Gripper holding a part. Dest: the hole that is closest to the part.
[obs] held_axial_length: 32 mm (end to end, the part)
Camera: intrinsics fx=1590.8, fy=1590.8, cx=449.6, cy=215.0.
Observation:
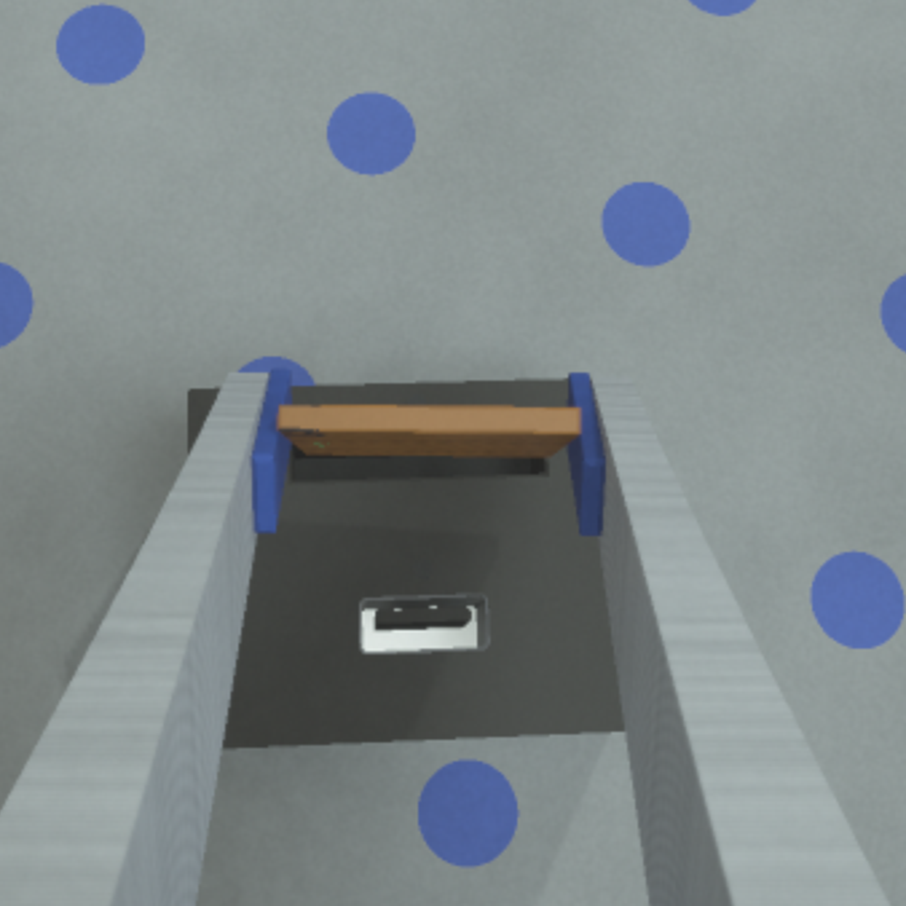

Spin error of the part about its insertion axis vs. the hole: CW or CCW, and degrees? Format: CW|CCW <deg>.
CW 3

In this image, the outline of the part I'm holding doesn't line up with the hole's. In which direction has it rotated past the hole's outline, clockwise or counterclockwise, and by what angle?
Clockwise, 3°.

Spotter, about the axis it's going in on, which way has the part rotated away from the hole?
Clockwise

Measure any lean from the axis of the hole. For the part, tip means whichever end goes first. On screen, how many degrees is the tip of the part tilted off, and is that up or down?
6°, up

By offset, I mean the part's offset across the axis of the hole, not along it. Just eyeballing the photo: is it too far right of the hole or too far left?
It's too far right.

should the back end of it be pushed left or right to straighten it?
right
